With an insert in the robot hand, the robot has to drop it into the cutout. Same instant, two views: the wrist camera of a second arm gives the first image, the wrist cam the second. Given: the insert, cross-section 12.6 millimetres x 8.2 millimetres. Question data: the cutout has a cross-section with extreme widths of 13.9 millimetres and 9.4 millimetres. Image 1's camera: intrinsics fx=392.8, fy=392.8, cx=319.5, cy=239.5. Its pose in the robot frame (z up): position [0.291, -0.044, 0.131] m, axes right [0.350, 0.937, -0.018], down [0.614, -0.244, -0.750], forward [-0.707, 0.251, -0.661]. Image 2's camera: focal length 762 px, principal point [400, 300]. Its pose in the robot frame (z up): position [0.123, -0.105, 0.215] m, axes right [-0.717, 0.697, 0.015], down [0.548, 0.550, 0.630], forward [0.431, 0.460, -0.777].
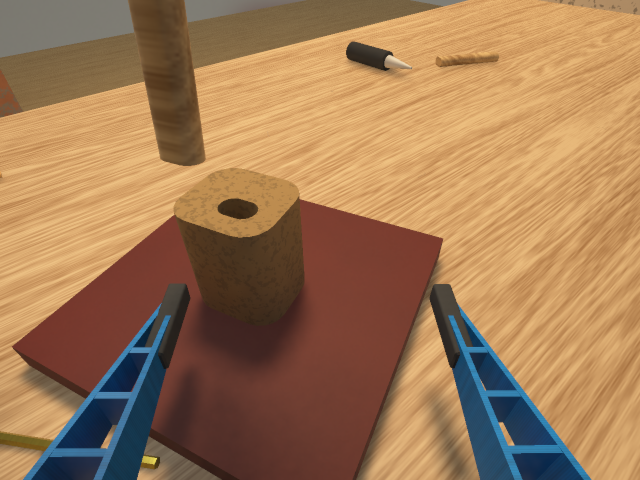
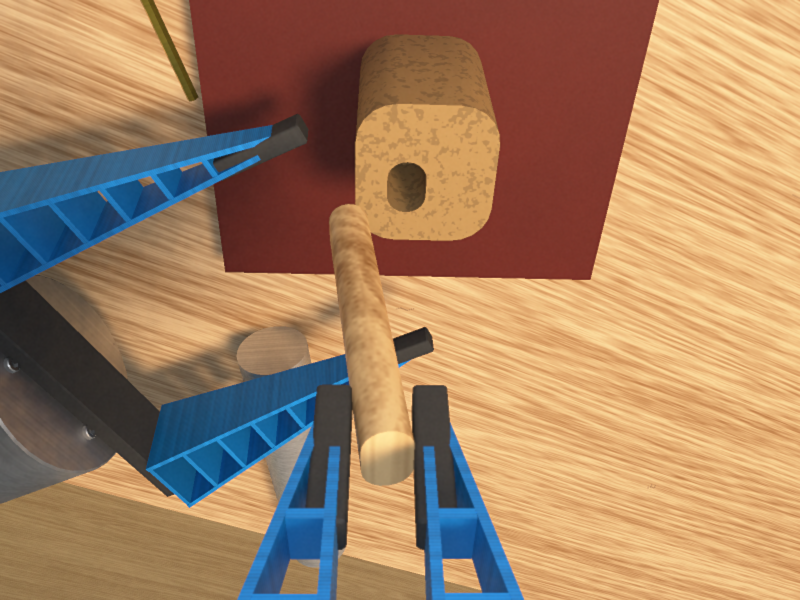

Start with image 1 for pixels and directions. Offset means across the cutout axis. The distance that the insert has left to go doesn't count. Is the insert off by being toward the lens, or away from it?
Toward the lens, 6.6 mm.

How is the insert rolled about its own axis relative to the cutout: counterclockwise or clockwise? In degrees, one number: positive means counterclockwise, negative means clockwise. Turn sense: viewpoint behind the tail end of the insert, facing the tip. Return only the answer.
1

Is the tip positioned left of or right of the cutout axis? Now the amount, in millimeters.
11.8 mm left

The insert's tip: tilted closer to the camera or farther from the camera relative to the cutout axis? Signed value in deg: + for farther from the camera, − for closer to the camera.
-5

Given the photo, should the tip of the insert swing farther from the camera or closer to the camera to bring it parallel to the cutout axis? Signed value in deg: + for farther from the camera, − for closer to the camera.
5

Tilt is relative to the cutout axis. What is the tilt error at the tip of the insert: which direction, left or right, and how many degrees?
Left, 5°
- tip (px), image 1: [183, 157]
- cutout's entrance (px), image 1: [237, 208]
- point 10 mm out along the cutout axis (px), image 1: [232, 182]
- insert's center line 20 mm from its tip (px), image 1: [169, 77]
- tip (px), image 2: [348, 229]
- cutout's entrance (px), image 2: [406, 187]
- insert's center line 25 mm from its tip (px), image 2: [361, 303]
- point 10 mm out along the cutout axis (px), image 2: [407, 210]
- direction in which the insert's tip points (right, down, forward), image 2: [-0.15, -0.63, 0.77]
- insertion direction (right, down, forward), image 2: [-0.02, -0.63, 0.78]
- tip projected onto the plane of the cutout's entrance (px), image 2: [352, 172]
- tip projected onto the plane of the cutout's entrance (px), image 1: [202, 228]

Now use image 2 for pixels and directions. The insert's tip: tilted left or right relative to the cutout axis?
left

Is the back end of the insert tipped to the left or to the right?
right

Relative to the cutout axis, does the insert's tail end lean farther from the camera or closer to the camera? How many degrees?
0°

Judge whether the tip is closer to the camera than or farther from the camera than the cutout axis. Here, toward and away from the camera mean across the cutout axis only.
closer

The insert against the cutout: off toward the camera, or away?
toward the camera
